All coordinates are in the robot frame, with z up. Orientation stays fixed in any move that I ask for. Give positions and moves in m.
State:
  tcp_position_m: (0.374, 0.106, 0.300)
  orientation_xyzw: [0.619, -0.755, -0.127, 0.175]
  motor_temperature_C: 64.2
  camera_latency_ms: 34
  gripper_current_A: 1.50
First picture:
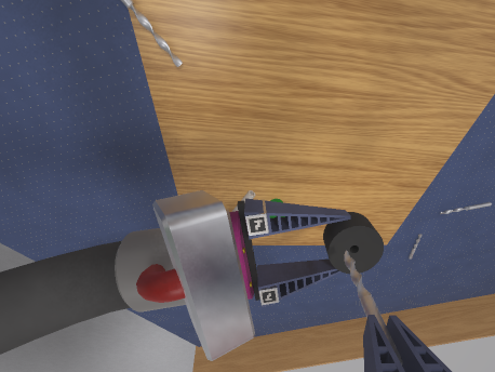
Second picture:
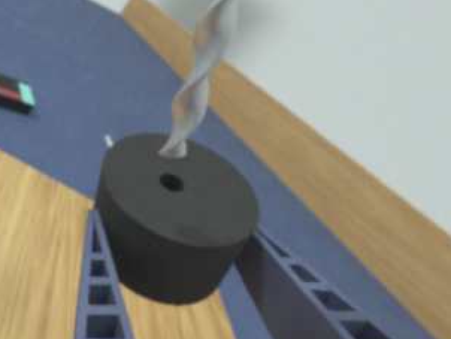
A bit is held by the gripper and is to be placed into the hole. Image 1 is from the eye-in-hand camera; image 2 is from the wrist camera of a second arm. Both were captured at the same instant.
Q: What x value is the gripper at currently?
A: 0.374
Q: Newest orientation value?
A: [0.619, -0.755, -0.127, 0.175]
